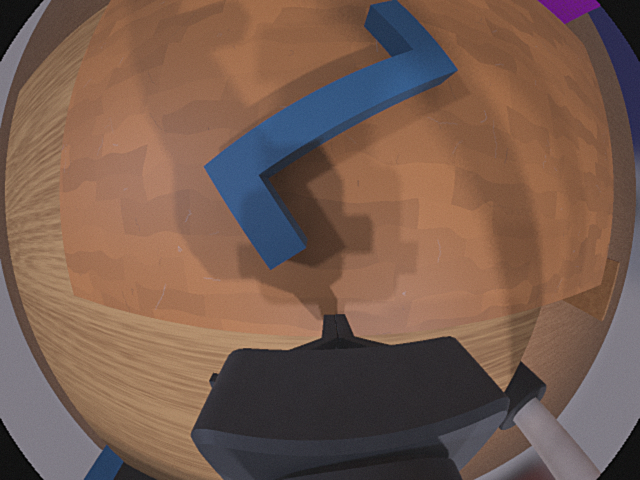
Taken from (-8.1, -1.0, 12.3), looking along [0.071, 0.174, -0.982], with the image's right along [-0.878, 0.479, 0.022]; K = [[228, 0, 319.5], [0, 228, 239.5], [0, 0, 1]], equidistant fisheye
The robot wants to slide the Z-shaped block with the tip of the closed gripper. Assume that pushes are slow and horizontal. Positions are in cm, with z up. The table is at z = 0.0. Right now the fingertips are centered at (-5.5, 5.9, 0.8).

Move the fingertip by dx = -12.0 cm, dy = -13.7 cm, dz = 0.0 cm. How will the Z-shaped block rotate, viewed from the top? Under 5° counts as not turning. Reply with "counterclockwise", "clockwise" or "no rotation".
counterclockwise

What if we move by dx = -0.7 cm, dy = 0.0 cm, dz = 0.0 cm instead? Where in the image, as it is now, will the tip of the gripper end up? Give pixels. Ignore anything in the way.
(345, 319)

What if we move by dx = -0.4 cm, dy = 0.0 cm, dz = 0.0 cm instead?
(339, 322)
